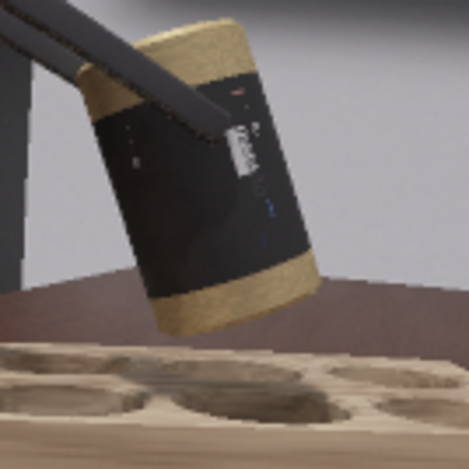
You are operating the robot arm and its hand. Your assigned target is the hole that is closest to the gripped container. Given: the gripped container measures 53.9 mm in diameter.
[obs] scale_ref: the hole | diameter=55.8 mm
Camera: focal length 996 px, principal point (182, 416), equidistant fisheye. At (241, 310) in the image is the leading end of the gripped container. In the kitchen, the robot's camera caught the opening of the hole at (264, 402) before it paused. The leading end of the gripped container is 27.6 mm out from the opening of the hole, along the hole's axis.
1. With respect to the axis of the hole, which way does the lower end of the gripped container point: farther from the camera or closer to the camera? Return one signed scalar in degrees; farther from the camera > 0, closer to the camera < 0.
4
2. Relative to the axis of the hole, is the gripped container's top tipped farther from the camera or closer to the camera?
closer
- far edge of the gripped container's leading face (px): (241, 298)
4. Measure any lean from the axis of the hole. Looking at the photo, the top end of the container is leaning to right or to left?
left
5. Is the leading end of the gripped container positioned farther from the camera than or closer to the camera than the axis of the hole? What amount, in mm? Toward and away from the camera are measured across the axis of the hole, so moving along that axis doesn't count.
Unclear from this view: somewhere between 3.0 mm closer and 20.0 mm farther. A closer look or another angle would help.
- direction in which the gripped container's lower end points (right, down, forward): [0.30, 0.92, 0.24]
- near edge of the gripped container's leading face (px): (241, 324)
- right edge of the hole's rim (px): (352, 409)
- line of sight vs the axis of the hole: 79°
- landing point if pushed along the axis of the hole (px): (235, 395)
